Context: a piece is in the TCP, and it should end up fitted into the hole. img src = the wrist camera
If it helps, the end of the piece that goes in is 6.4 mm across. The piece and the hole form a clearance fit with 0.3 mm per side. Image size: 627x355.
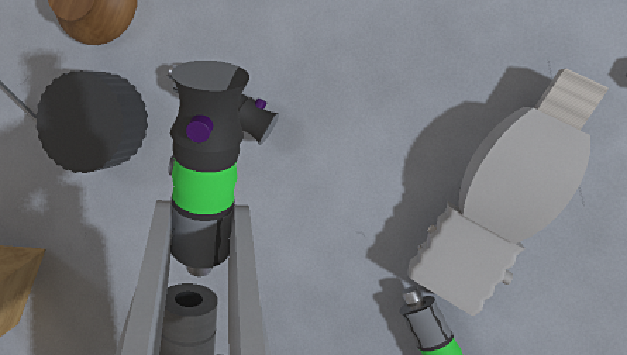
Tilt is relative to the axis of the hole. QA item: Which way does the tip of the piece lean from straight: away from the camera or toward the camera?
The tip leans 13° away from the camera.
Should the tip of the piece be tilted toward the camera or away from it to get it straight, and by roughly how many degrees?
Toward the camera, 13°
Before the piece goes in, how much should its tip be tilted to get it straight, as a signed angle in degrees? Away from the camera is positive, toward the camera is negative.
-13°
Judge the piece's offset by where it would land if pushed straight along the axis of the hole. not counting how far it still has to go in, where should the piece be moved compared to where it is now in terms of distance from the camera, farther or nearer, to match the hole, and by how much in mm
farther, 2.7 mm
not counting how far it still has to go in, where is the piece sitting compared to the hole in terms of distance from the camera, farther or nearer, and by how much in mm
nearer, 2.7 mm
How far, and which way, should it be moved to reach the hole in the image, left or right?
2.1 mm left
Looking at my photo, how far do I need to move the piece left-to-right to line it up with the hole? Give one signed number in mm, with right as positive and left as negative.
-2.1 mm
